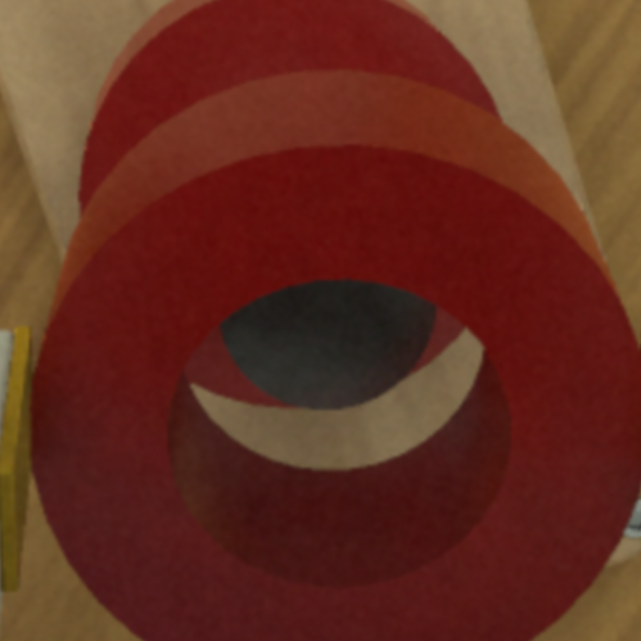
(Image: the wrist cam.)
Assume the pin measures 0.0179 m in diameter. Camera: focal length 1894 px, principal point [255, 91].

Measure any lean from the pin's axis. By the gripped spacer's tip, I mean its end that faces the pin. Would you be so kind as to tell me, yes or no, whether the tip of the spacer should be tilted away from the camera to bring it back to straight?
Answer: Yes
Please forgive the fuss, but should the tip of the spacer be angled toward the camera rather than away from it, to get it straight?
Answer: No
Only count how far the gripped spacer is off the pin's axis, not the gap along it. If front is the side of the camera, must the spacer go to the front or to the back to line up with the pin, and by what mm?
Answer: To the front, 1.0 mm.
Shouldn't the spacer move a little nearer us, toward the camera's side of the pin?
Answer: Yes
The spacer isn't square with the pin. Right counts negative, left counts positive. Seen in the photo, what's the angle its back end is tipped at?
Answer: 5°
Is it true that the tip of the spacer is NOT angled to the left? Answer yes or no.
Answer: yes
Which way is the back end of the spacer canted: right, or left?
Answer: It's canted left.
